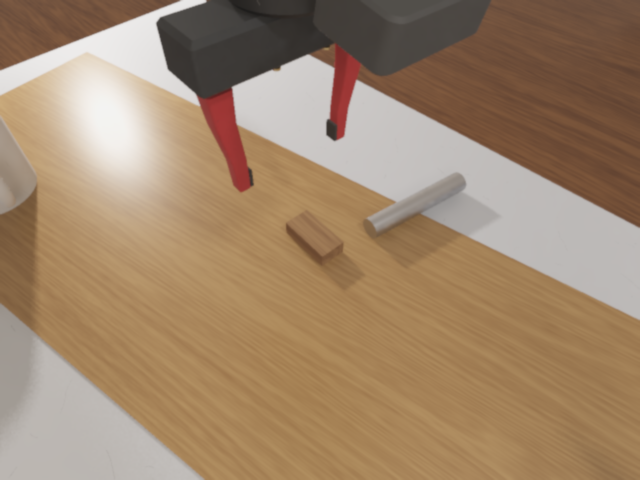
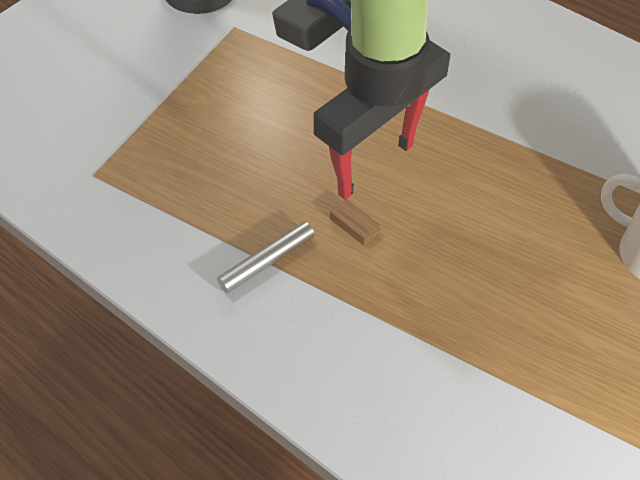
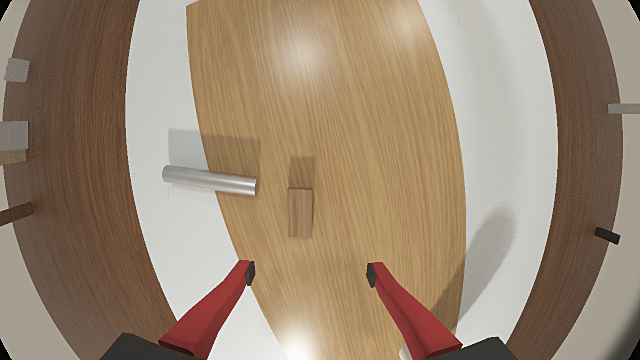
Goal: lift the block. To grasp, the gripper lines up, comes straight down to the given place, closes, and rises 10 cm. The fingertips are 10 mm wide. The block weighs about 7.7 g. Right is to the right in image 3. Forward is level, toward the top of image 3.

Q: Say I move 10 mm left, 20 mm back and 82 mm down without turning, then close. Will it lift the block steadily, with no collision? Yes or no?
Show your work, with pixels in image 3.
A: Open fingertips: [267, 241] and [336, 243]
Their height above the table: 5 mm
Way in: clear.
Between the pads: nothing. They close 4 mm to the side of it.
Answer: No
